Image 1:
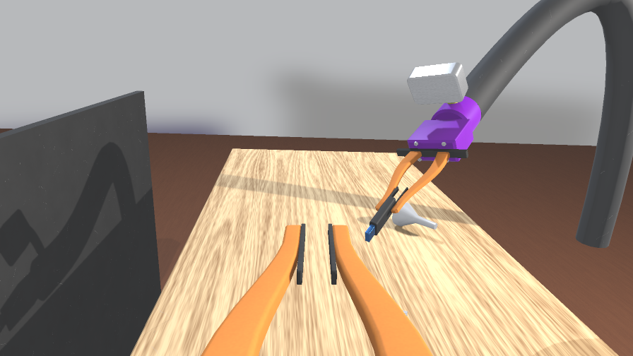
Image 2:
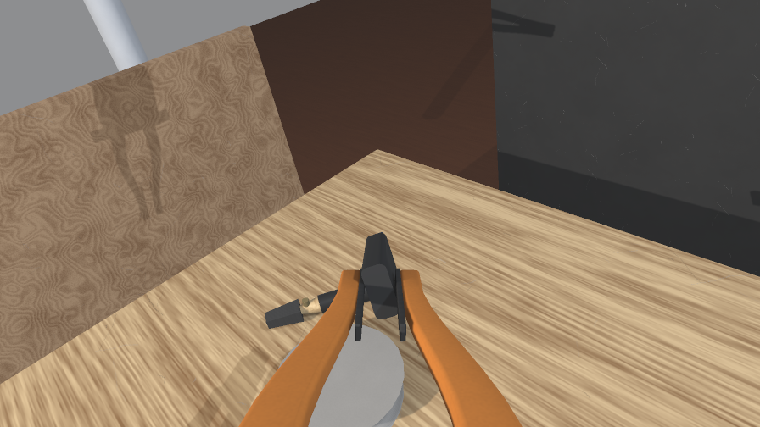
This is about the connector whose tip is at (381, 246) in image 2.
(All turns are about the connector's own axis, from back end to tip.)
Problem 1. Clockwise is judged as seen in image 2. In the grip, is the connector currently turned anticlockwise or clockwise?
Anticlockwise
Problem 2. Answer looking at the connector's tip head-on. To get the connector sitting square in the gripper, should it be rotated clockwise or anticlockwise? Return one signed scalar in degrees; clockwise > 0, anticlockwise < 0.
-18
